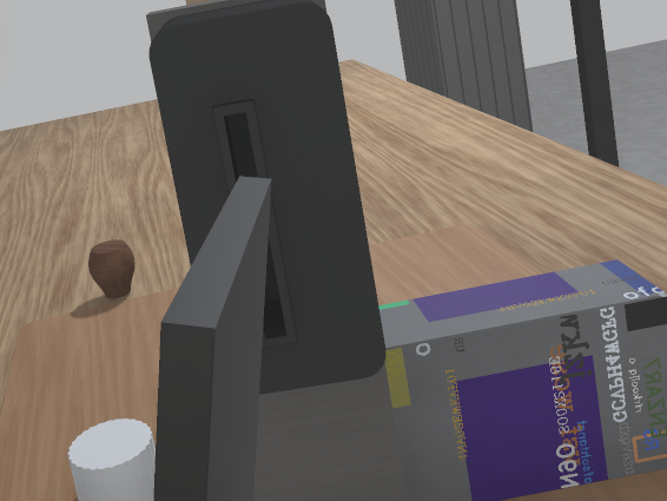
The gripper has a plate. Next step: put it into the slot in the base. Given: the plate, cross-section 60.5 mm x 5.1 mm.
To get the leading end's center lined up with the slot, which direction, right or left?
Right

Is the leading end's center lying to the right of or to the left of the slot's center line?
Left

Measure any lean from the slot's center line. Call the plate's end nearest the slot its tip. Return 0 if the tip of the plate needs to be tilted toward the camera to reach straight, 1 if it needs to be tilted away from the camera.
0

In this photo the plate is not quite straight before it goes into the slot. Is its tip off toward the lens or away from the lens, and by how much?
Away from the lens, 3°

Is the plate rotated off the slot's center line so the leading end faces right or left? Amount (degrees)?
8 degrees right

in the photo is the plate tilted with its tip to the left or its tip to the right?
right

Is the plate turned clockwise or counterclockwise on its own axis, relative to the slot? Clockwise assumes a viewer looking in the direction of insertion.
Clockwise

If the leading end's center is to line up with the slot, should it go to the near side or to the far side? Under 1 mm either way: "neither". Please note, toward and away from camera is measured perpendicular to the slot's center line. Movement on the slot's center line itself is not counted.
Far side
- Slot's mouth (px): (255, 228)
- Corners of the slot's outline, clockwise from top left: (223, 116), (245, 112), (286, 335), (265, 339)
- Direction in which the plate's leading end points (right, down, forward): [0.17, -0.11, 0.98]
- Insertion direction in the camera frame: [0.04, -0.16, 0.99]
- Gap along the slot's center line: 81 mm
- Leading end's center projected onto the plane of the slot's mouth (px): (239, 204)
